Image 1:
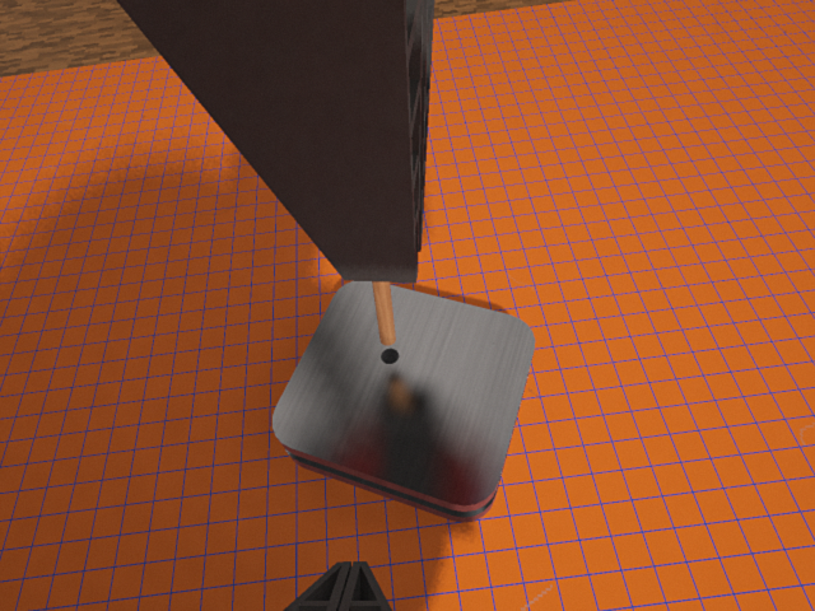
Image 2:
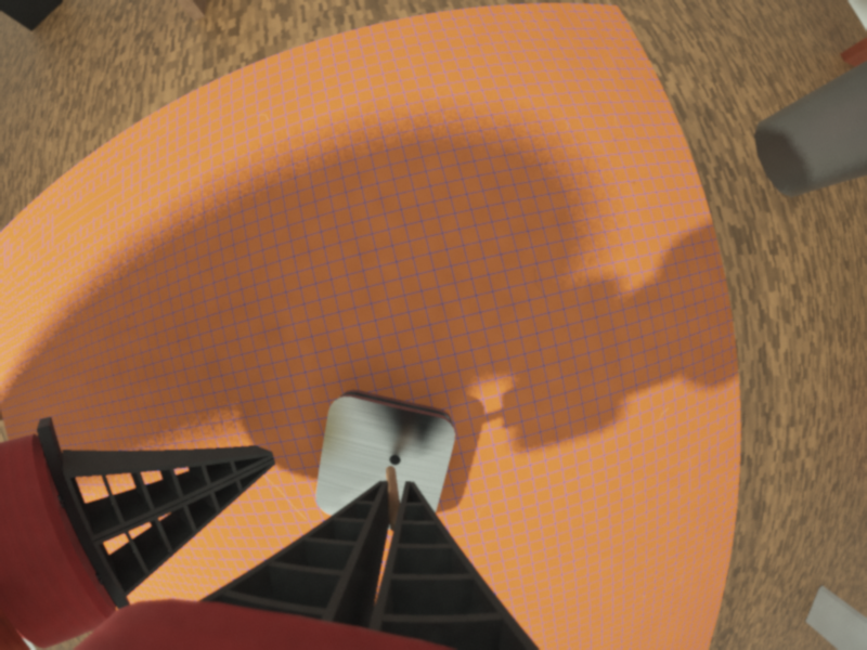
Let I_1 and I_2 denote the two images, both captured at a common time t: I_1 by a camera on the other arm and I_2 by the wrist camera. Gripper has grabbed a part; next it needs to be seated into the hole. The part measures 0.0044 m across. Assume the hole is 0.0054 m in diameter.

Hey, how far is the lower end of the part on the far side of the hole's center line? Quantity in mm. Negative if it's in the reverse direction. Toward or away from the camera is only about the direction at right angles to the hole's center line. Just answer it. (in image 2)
+0.8

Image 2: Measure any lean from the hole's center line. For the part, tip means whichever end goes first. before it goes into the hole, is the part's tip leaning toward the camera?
no

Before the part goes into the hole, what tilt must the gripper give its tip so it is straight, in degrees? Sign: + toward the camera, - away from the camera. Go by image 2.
+2°

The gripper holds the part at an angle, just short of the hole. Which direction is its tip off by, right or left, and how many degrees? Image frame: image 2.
Left, 8 degrees

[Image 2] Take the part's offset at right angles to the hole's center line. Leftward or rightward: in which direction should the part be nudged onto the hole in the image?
Rightward
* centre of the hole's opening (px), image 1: (389, 356)
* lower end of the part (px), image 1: (388, 339)
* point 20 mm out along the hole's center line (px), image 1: (382, 318)
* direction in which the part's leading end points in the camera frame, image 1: [0.06, 0.68, 0.73]
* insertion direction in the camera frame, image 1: [0.08, 0.57, 0.82]
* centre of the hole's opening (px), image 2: (395, 459)
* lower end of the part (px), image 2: (390, 470)
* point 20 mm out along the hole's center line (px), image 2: (390, 477)
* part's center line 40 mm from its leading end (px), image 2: (395, 515)
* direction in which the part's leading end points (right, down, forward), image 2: [-0.13, -0.02, 0.99]
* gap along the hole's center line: 11.0 mm
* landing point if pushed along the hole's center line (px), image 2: (393, 461)
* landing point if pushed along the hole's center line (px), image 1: (391, 358)

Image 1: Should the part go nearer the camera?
No

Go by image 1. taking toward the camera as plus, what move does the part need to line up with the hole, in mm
-1.0 mm
